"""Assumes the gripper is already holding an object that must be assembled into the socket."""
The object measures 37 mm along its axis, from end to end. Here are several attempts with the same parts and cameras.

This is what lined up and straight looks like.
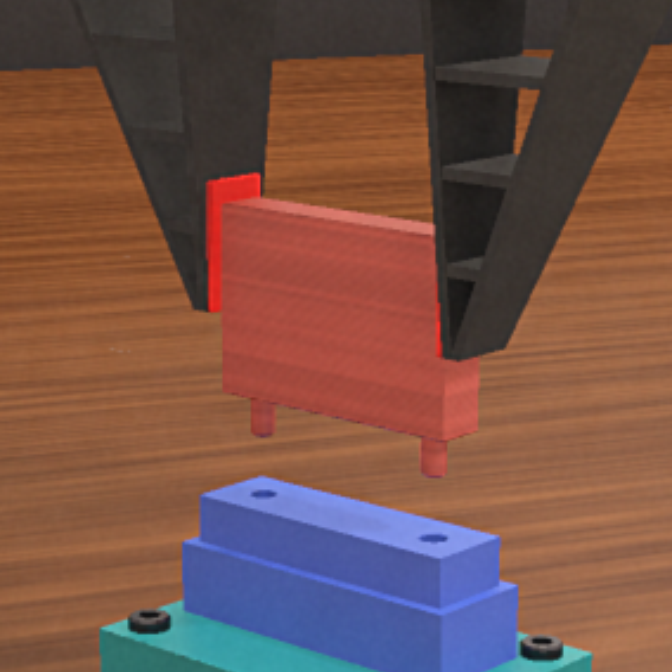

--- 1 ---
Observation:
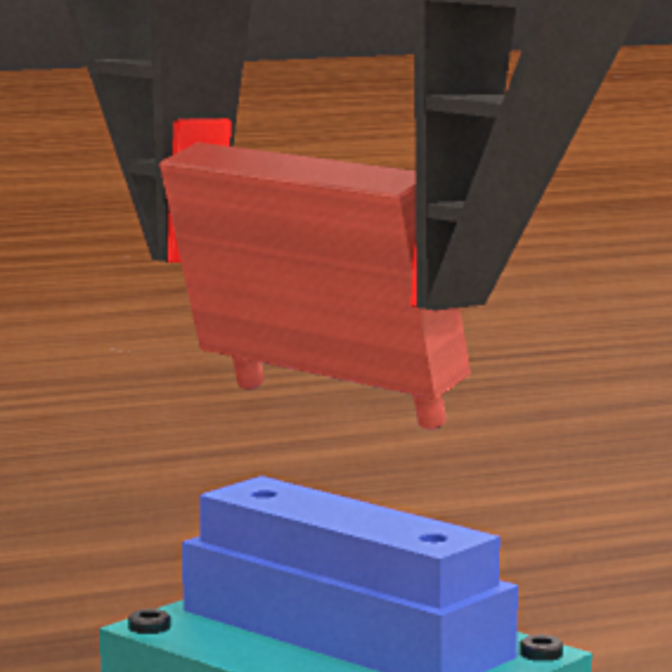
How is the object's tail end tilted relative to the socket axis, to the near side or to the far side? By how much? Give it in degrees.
12° to the near side
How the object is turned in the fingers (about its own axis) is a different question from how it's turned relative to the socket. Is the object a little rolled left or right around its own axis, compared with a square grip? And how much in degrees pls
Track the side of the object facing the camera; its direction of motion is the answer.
0°
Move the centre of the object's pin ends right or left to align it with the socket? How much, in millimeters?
1.0 mm right
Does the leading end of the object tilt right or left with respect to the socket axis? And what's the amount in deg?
10° right
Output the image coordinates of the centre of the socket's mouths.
(345, 515)

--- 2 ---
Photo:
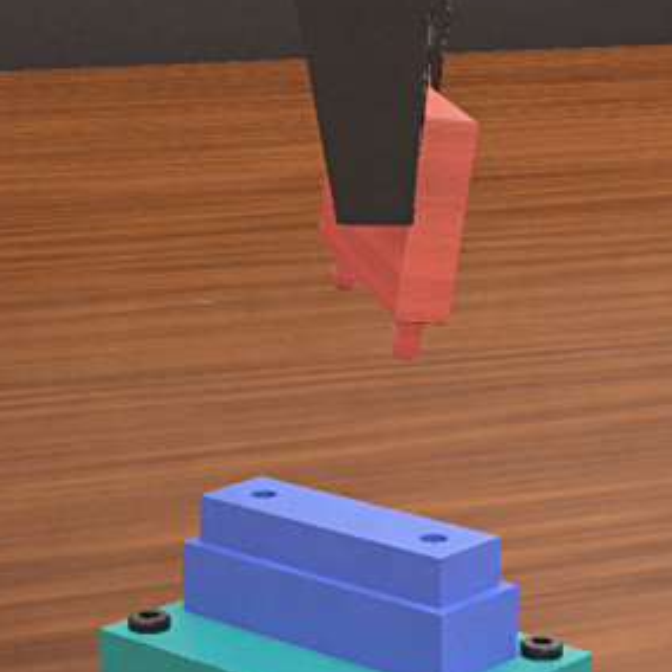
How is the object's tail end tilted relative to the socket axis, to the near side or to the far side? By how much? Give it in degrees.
4° to the near side
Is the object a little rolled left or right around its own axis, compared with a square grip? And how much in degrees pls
21° right
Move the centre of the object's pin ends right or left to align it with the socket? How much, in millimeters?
3.9 mm left
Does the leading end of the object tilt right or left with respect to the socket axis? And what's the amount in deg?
8° left
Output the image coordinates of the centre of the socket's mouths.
(345, 515)

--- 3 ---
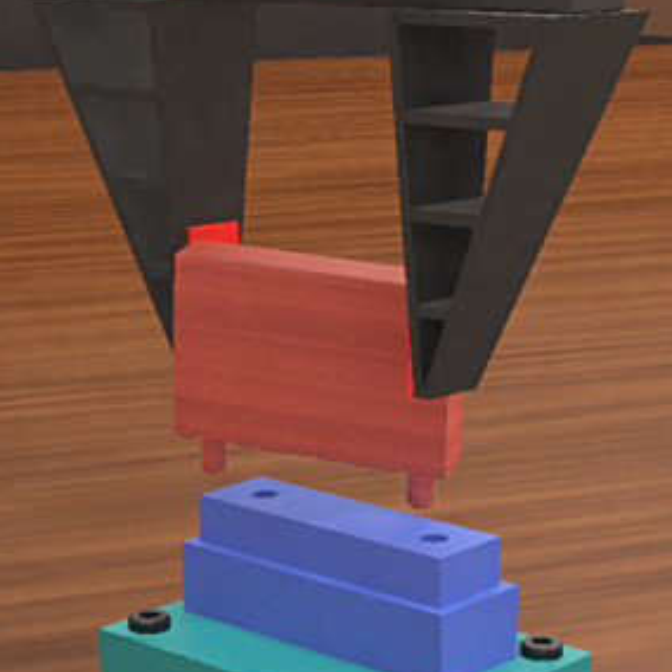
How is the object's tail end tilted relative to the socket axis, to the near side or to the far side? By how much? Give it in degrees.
7° to the near side
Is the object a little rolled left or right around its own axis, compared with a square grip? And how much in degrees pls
21° right
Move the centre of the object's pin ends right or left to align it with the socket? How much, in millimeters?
4.8 mm right
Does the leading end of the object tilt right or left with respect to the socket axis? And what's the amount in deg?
1° left
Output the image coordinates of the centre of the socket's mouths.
(345, 515)

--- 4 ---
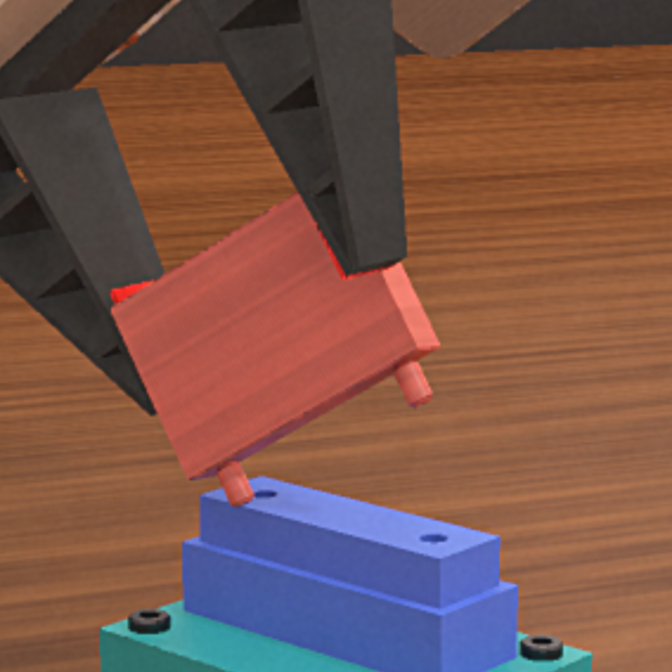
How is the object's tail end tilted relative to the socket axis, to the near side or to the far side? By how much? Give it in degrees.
24° to the far side
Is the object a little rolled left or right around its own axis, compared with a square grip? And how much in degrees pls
17° right
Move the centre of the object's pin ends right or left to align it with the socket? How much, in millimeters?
2.2 mm right
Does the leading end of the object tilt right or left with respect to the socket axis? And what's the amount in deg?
25° right
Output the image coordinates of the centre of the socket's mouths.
(345, 515)
